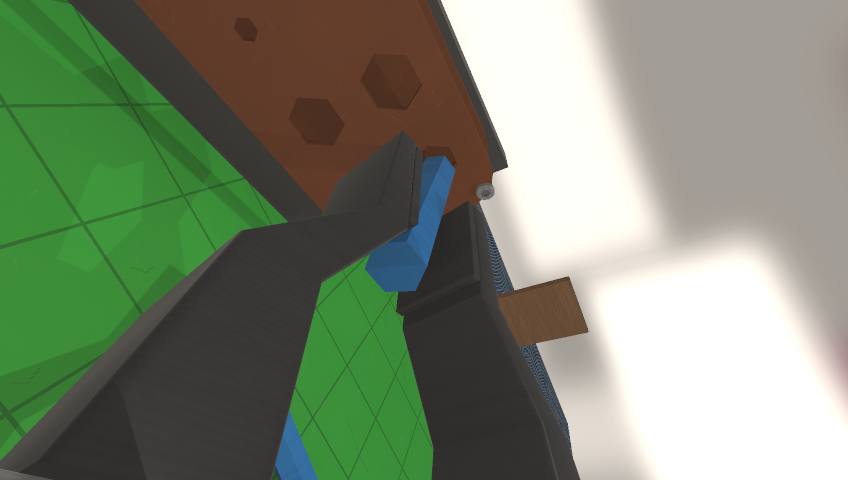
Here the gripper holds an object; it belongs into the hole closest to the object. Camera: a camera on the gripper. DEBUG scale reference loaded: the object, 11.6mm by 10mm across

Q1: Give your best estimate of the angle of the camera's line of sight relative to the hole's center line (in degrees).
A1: 33°

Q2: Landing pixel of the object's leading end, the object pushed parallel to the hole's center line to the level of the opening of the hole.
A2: [437, 164]

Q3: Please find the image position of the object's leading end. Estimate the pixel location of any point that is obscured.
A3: [437, 171]

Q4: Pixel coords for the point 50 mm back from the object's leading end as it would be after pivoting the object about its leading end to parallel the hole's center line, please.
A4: [435, 297]

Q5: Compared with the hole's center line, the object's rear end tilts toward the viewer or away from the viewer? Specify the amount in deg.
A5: Toward, 18°

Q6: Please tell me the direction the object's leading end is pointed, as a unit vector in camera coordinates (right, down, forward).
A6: [0.17, -0.43, 0.89]

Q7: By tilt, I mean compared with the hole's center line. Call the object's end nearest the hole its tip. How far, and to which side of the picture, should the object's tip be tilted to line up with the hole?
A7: 7° to the left

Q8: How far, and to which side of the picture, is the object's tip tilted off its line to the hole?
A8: 7° to the right

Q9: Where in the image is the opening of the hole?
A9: [436, 162]

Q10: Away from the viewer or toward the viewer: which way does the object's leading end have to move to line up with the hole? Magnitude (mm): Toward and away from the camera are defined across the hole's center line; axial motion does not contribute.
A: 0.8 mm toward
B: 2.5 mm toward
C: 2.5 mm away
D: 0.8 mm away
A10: A

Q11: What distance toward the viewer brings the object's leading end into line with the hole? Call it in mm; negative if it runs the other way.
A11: 0.8

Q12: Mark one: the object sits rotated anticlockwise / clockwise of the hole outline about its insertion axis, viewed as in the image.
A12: anticlockwise

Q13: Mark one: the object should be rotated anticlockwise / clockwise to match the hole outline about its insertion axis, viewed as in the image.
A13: clockwise
